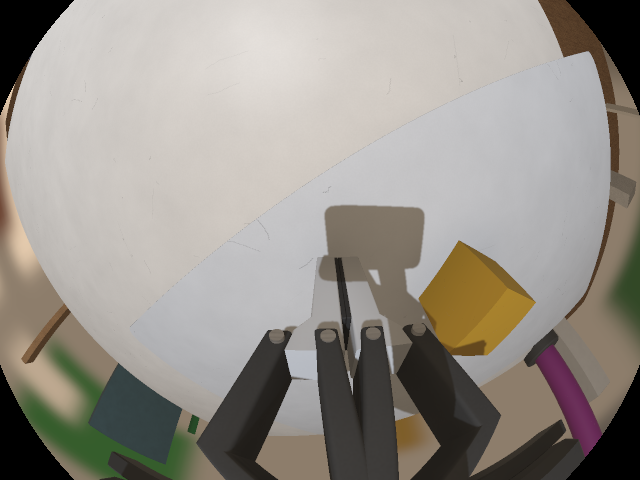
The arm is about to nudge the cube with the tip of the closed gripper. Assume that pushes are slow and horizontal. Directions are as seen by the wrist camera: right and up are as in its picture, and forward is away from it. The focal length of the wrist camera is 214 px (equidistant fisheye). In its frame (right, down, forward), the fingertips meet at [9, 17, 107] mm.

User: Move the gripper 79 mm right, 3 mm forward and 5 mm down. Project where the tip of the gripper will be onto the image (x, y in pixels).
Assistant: [461, 275]

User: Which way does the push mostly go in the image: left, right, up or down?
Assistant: right

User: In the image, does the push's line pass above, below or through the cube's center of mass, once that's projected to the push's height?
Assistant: Above it

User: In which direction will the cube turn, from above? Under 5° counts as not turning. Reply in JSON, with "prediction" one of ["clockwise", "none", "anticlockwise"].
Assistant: {"prediction": "clockwise"}

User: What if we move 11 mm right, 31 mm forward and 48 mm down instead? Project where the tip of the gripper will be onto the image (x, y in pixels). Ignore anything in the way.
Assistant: [347, 333]

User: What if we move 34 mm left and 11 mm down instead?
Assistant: [270, 293]

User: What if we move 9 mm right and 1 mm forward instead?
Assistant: [354, 273]

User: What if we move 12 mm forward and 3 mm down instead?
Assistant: [335, 276]

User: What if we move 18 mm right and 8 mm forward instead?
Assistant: [368, 271]
